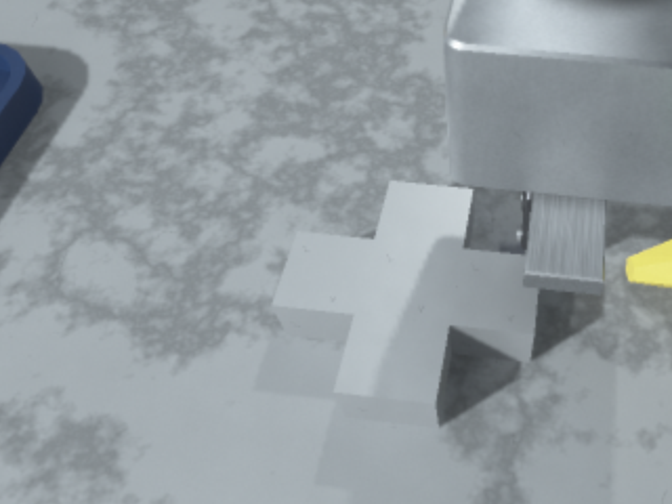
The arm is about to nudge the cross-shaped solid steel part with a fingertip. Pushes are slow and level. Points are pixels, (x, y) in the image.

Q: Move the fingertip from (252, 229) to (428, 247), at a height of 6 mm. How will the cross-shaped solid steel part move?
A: It slides, and turns clockwise by about 15° (seen from above).
